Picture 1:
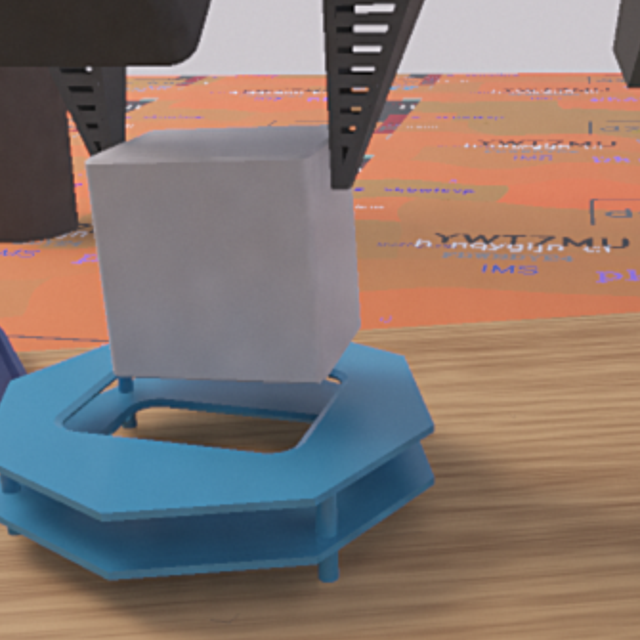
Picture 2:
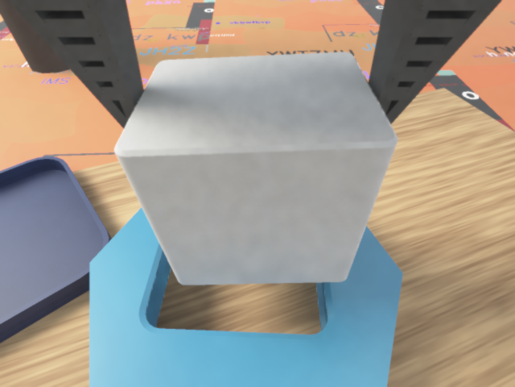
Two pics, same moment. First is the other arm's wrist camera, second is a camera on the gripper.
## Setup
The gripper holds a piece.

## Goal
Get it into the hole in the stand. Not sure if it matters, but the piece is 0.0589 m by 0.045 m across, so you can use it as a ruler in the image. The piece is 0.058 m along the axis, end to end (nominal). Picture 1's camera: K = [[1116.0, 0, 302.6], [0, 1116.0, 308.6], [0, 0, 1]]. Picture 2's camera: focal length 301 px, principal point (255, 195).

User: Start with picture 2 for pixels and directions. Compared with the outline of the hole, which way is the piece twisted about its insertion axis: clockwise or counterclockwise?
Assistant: It's twisted counterclockwise.
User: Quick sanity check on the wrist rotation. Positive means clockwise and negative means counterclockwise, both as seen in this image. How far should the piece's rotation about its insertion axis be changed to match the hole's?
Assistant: 2°
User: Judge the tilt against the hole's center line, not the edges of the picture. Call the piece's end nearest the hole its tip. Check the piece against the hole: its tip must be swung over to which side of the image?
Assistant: Left
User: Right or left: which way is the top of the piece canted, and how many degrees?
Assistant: Left, 2 degrees
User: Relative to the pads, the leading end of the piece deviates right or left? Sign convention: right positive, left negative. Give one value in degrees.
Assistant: 3
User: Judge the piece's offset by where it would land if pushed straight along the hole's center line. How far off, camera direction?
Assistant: 7 mm too far from the camera.
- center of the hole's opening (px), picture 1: (206, 397)
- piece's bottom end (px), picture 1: (241, 351)
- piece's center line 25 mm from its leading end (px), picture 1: (232, 264)
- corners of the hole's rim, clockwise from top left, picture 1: (51, 425), (139, 353), (347, 372), (289, 452)
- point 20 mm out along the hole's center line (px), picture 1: (201, 329)
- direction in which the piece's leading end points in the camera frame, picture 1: [0.08, 0.95, 0.31]
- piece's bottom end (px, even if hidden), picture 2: (261, 231)
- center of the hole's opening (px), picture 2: (239, 263)
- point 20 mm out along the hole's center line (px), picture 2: (237, 234)
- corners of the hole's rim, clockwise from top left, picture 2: (173, 210), (316, 214), (330, 334), (139, 326)
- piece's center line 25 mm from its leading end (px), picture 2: (258, 186)
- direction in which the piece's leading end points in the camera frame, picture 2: [0.04, 0.68, 0.73]
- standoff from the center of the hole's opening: 12 mm
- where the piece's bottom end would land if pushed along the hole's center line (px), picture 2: (260, 247)
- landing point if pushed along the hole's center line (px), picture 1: (243, 389)
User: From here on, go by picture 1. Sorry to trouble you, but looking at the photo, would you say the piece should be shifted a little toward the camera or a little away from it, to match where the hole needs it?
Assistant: toward
